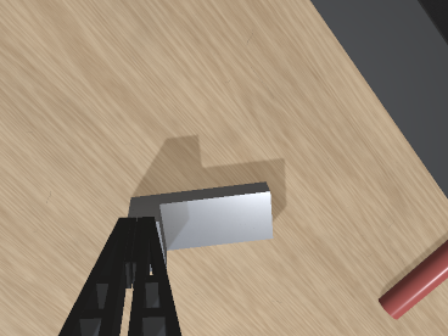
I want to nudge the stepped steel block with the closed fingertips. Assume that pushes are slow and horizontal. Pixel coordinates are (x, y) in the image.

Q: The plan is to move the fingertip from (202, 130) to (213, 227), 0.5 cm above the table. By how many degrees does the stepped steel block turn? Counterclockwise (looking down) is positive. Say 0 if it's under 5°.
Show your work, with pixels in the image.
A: In the image, it goes mostly down.
The center of mass is at (189, 222). Projected to the push's height, it's at (188, 217).
The push's line passes right of the center of mass.
Pushing down, right of the center of mass, turns it clockwise.
Answer: -35
